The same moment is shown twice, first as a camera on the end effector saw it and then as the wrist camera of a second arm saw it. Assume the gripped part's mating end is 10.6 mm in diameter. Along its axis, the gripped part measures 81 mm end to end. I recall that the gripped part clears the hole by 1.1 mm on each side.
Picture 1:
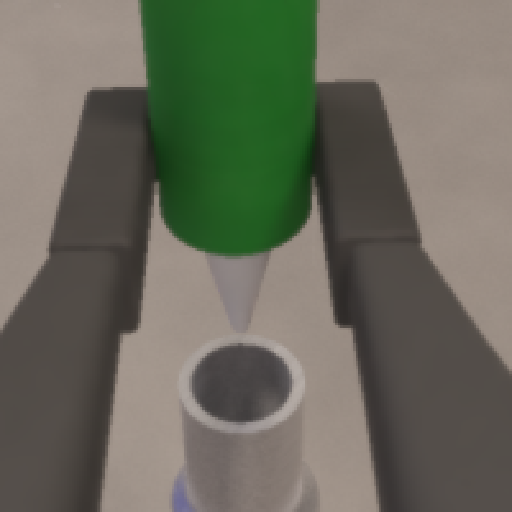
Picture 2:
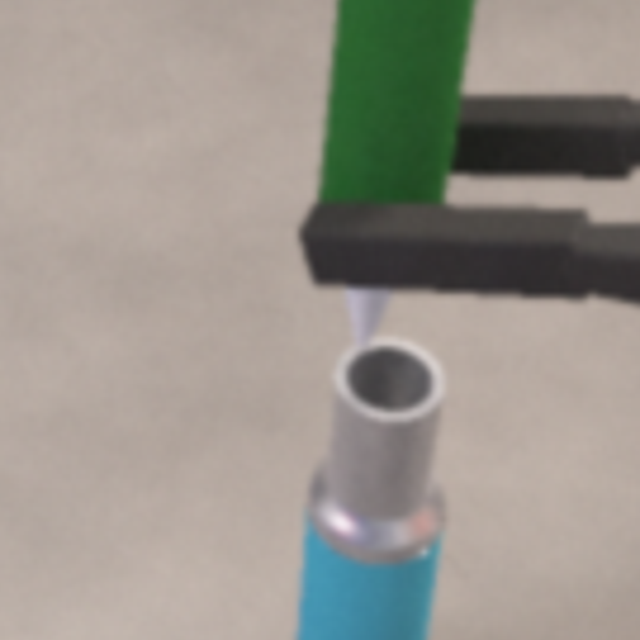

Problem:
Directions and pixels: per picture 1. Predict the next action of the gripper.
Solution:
Shift the gripped part 5 mm nearer to the camera. Then push it straight in.
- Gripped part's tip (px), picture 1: (240, 326)
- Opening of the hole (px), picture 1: (241, 382)
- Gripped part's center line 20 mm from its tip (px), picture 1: (236, 213)
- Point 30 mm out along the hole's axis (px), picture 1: (235, 209)
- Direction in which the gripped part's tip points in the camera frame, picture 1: [0.03, 0.62, 0.78]
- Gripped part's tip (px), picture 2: (362, 343)
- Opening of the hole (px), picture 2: (389, 378)
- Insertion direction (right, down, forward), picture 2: [0.00, 0.82, 0.57]
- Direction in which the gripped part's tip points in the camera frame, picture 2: [-0.03, 0.81, 0.58]
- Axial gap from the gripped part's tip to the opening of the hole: 5 mm
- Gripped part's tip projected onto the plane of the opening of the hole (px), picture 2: (360, 369)
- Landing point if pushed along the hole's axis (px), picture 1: (241, 354)
